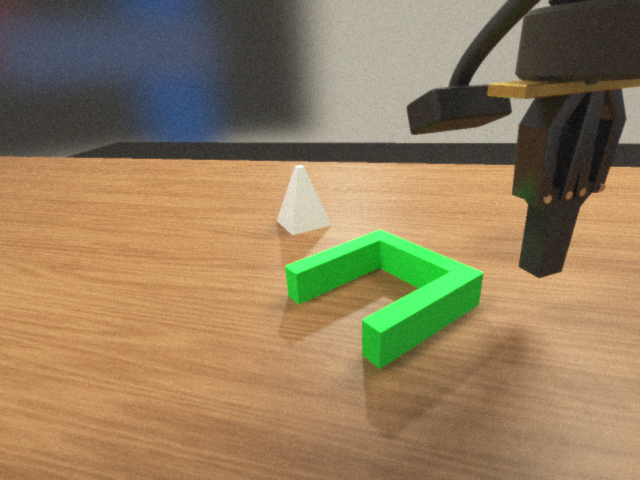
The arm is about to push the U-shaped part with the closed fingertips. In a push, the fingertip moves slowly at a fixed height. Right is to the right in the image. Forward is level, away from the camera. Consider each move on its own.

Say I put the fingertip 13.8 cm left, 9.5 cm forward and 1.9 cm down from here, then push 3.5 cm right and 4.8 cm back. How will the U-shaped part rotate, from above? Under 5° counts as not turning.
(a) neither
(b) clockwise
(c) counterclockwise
a

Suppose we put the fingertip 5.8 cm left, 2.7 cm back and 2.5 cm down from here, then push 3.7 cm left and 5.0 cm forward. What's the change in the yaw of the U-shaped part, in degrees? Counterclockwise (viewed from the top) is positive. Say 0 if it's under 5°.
-18

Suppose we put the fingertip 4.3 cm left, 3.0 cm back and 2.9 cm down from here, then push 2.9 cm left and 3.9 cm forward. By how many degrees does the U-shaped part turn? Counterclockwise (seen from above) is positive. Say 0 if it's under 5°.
0

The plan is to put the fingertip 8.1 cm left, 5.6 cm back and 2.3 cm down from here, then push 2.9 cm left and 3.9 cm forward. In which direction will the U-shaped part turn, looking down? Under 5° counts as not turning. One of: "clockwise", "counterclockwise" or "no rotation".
clockwise

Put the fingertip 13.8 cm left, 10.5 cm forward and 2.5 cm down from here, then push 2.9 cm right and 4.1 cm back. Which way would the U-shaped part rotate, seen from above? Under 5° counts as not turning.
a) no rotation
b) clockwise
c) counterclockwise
a

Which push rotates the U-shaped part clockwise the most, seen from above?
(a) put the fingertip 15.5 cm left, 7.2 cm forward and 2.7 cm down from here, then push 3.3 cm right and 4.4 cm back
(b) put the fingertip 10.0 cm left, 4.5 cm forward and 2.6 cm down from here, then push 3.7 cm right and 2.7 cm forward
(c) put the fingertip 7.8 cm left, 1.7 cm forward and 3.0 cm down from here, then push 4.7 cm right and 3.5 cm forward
(b)

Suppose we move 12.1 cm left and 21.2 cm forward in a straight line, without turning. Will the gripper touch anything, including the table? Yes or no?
No

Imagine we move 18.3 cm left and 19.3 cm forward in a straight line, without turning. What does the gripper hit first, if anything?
The plastic pyramid

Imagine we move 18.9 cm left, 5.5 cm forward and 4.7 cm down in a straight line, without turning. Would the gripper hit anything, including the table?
Yes
